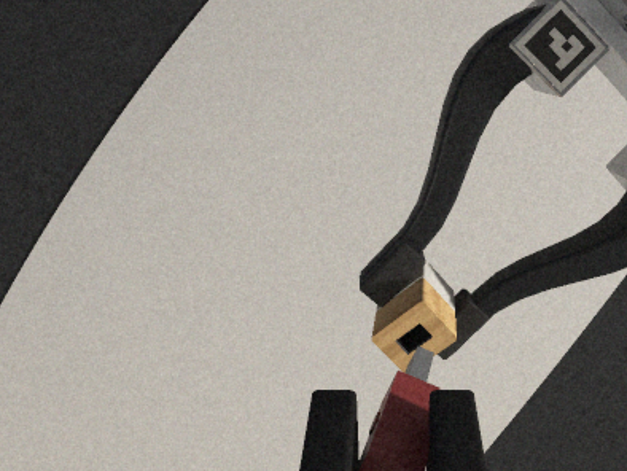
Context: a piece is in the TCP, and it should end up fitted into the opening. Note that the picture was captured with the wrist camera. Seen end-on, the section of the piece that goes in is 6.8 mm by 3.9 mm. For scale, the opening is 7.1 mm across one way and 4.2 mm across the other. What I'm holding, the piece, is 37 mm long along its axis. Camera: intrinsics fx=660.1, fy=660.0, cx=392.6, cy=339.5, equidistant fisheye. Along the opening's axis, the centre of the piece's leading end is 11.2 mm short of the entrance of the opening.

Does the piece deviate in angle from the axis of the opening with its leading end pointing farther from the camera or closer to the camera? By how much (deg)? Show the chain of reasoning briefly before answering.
Leading end at [420, 359]
30 mm back along its center line: [392, 457]
If it were straight, that would be at [417, 446]
The difference has a component of 14.5 px farther from the camera
At about 4.12 px/mm, that's 14.5 / 4.12 = 3.5 mm
Its back end leans asin(3.5 / 30) = 7° that way, so its leading end points closer to the camera
Answer: 7 deg closer
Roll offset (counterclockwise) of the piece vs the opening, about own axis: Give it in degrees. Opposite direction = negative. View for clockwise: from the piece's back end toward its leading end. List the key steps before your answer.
Across its leading end, its midline runs from [412, 356] to [428, 362]
Matched to the opening, that would run from [414, 353] to [426, 365]
So it's rolled about 28° counterclockwise
Answer: +28
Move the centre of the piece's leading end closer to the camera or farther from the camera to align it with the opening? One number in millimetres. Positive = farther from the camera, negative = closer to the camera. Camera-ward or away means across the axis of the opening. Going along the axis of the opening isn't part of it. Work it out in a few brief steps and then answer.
Leading end at [420, 359], opening at [413, 339]
Gap along the axis ≈ 11.2 mm
Pushed straight in, it lands at [421, 334]
Its miss has a component of 5.4 px closer to the camera
Scale that way ≈ 3.68 px/mm
Offset = 5.4 / 3.68 = 1.5 mm
Answer: +1.5
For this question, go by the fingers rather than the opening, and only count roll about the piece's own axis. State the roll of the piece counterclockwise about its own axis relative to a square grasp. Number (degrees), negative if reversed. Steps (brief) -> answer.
Across its leading end, its midline runs from [412, 356] to [428, 362]
Square in the fingers, that would run from [411, 358] to [429, 360]
So it's rolled about 20° clockwise
Answer: -20
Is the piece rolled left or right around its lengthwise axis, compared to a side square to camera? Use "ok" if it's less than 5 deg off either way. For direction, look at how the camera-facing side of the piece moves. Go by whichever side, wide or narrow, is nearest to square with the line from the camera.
Right
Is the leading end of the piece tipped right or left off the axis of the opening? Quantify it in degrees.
9 deg right
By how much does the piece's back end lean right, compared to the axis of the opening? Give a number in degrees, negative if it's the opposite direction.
-9
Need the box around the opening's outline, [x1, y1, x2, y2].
[396, 324, 431, 353]
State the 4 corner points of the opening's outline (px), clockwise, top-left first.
[396, 341], [419, 324], [431, 336], [408, 353]
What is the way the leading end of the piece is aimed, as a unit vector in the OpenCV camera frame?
[0.21, -0.59, 0.78]
